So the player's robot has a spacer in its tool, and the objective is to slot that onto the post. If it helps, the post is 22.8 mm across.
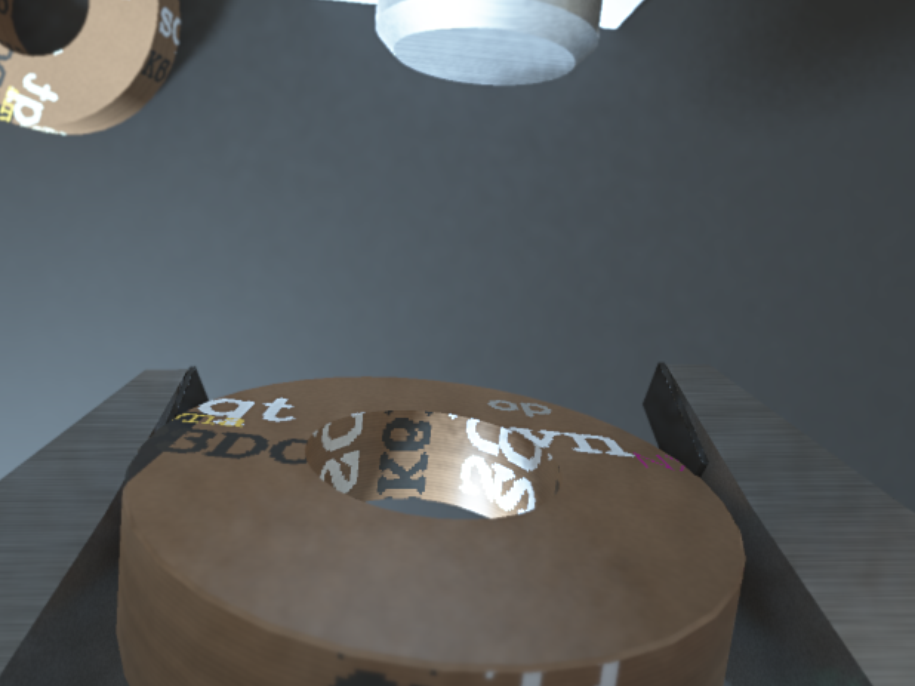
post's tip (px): [482, 60]
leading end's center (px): [433, 453]
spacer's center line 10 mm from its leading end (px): [424, 533]
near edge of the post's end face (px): [487, 27]
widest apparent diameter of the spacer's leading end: 624 px
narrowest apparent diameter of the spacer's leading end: 280 px
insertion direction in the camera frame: [0.10, -0.99, -0.11]
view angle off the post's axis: 73°
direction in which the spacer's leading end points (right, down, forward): [0.10, -0.99, -0.11]
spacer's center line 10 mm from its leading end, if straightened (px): [424, 533]
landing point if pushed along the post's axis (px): [474, 66]
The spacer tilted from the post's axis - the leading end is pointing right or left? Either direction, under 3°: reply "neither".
neither
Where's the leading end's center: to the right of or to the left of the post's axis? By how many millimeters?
0.8 mm left
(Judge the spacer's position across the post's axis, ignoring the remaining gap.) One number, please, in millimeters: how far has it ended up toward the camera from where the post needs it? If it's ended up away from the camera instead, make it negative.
-2.4 mm
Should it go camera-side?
Yes.
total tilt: 0°
